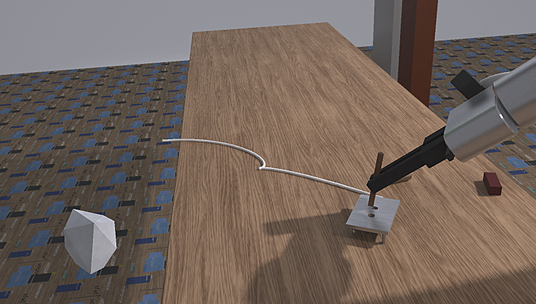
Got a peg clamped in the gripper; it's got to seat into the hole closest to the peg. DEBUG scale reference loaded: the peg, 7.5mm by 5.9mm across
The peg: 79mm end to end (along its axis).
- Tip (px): [370, 205]
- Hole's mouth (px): [374, 208]
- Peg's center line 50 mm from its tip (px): [376, 173]
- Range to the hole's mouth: 69.4 cm
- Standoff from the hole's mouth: 2.6 mm
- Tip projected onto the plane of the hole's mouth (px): [370, 207]
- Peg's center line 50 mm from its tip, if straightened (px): [371, 172]
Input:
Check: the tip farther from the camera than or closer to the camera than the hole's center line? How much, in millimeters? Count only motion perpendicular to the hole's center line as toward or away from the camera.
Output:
Can't tell exactly from this view: somewhere between 2.0 mm closer and 9.0 mm farther. I'd look again from closer, or from another side.
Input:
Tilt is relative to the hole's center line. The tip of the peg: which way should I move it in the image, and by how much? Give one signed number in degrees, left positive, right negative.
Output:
-7°
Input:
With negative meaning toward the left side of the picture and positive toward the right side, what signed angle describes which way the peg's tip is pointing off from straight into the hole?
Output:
-7°
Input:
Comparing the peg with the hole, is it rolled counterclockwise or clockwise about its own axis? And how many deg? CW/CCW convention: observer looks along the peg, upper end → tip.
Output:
Unclear from this view: somewhere between 41° clockwise and 38° counterclockwise. I'd look again from closer, or from another side.
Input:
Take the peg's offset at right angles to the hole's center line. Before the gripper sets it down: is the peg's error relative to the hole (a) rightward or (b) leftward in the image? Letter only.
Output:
b
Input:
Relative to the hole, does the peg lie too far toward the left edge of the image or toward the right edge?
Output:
It lies too far toward the left edge.
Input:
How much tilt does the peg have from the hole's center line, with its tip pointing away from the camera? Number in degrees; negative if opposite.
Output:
1
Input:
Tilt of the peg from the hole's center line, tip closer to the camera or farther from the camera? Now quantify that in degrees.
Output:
Farther, 1°
